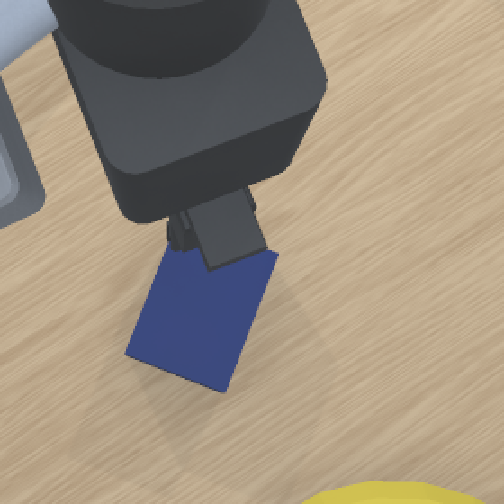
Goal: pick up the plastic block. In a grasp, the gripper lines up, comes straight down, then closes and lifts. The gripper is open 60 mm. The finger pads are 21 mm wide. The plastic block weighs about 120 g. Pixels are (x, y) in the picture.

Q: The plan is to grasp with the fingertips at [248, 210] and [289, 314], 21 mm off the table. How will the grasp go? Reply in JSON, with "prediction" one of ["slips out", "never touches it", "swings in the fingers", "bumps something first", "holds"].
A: {"prediction": "slips out"}
